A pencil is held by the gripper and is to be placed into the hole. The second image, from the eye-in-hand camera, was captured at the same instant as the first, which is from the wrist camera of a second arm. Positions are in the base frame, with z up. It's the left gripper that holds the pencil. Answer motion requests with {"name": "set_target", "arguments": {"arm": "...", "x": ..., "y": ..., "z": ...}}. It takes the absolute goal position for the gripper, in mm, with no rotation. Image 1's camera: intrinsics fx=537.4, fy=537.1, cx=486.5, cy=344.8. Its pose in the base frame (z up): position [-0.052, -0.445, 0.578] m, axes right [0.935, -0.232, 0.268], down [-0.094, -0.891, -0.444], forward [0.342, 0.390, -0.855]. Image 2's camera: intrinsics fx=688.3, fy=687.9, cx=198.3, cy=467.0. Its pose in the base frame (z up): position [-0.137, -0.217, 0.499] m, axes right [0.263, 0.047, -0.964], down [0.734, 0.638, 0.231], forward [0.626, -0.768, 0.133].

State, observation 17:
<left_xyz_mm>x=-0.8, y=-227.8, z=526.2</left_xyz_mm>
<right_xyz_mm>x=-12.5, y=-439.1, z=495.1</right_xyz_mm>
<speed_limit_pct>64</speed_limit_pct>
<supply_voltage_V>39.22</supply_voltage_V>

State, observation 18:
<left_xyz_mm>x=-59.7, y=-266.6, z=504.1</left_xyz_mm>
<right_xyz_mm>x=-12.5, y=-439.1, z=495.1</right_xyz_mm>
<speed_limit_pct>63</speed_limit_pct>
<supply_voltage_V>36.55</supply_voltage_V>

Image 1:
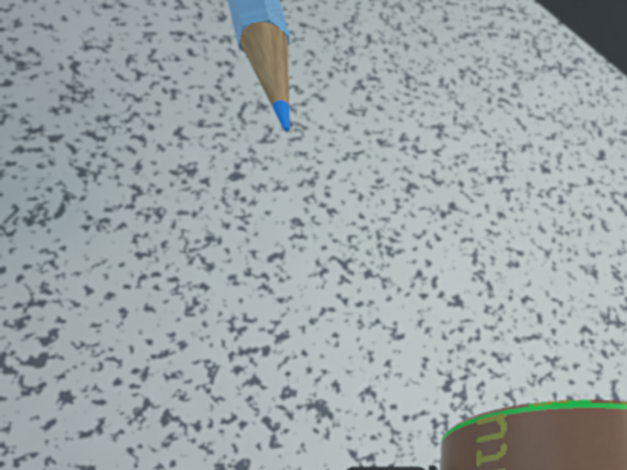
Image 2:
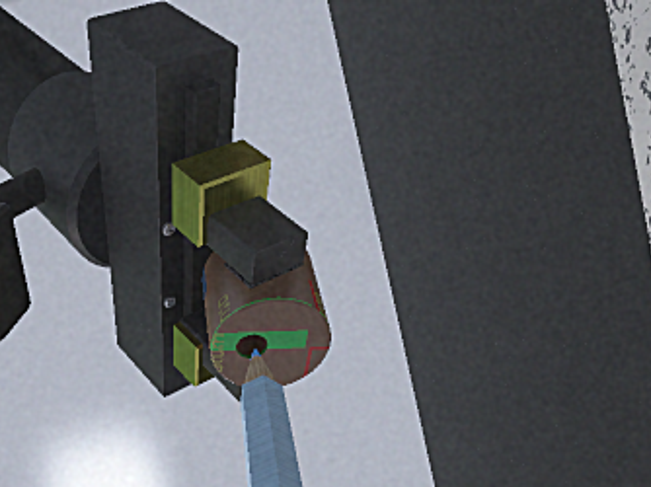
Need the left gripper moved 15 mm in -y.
{"name": "set_target", "arguments": {"arm": "left", "x": -59.7, "y": -281.6, "z": 504.1}}

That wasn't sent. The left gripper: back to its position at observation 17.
{"name": "set_target", "arguments": {"arm": "left", "x": -0.8, "y": -227.8, "z": 526.2}}

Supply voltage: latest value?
36.55 V

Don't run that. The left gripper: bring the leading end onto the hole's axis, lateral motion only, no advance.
{"name": "set_target", "arguments": {"arm": "left", "x": -11.3, "y": -278.2, "z": 507.8}}
